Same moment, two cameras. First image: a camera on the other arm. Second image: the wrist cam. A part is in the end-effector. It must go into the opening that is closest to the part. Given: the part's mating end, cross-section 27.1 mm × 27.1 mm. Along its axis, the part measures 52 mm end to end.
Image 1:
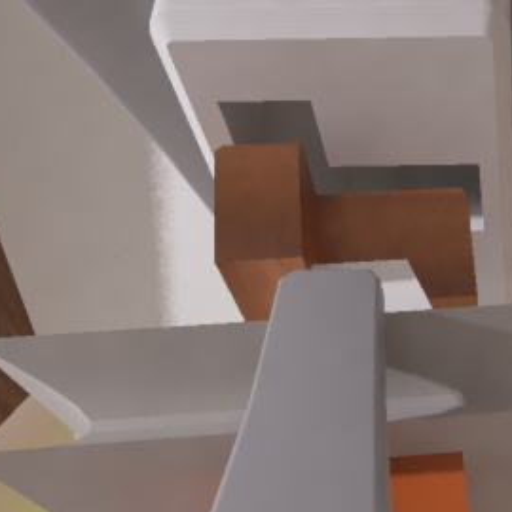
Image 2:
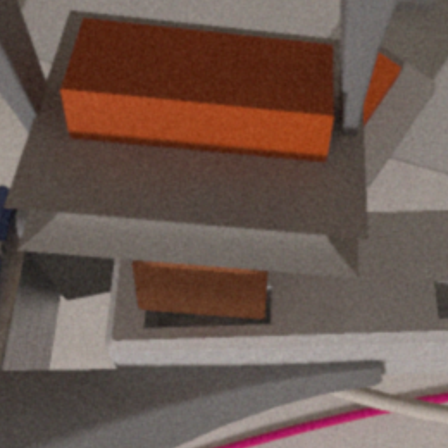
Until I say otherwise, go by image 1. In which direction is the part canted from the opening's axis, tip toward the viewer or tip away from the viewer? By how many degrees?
Toward, 5.7°
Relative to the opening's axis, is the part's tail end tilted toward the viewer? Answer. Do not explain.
No
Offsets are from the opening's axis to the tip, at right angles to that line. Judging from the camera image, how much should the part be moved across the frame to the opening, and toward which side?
1 mm toward the right
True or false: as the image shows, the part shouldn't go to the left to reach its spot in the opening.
True
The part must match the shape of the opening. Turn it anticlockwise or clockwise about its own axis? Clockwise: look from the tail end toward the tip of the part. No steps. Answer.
Anticlockwise
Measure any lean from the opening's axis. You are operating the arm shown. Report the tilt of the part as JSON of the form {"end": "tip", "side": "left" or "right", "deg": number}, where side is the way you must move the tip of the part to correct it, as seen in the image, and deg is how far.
{"end": "tip", "side": "right", "deg": 6.7}
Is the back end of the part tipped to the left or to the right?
right
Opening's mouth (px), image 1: [369, 200]
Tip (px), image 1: [359, 217]
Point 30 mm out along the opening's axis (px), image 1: [353, 400]
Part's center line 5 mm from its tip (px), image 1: [361, 251]
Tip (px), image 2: [207, 269]
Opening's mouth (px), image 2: [210, 274]
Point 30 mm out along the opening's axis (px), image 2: [189, 183]
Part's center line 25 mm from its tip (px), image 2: [206, 186]
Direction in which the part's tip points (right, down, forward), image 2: [-0.11, 0.54, 0.83]
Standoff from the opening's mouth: 3 mm
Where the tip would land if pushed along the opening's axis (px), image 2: [208, 277]
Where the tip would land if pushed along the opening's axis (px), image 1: [360, 199]
